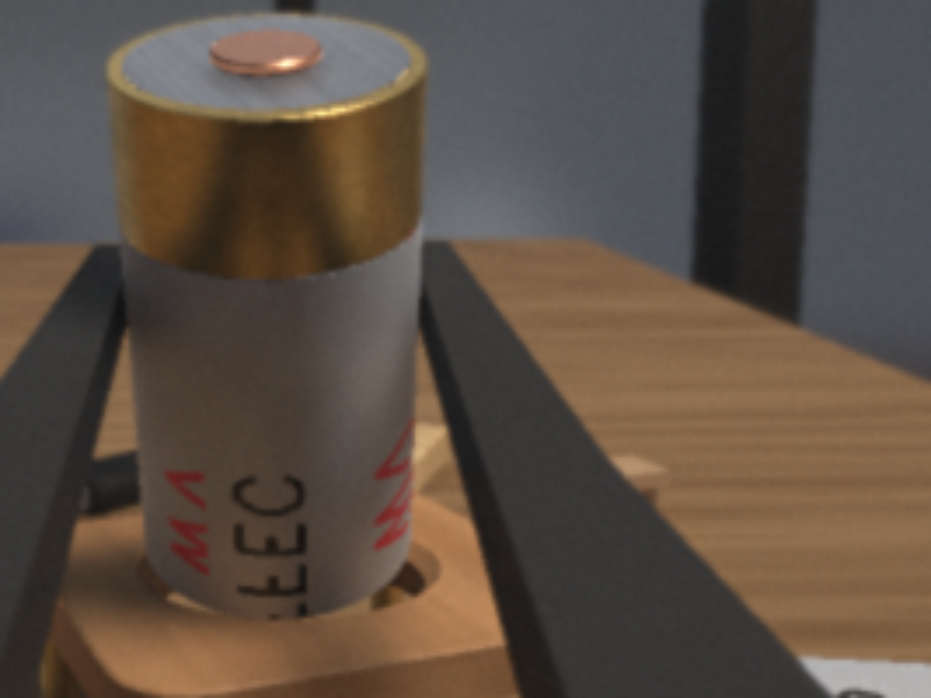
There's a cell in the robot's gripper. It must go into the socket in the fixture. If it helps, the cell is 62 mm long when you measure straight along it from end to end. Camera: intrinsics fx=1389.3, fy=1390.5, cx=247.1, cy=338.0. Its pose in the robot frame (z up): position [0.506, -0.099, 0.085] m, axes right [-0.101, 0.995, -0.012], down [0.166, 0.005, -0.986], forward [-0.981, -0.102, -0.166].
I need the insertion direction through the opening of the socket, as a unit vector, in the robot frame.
[0.00, 0.00, -1.00]
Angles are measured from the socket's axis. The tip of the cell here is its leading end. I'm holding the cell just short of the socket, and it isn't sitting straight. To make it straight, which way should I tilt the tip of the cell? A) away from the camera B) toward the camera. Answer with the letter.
B
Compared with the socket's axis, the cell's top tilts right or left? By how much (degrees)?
1 deg left
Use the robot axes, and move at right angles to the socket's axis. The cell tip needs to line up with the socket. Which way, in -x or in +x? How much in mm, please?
4.8 mm -x
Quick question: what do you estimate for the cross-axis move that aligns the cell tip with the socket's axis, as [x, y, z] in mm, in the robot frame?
[-4.8, 1.0, 0.0]
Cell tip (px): (277, 533)
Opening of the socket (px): (288, 564)
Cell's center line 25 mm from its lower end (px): (273, 360)
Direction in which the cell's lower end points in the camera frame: [0.03, 0.87, 0.49]
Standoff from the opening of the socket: 5.5 mm
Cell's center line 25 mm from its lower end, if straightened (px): (275, 335)
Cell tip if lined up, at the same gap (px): (288, 522)
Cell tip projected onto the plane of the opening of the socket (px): (277, 576)
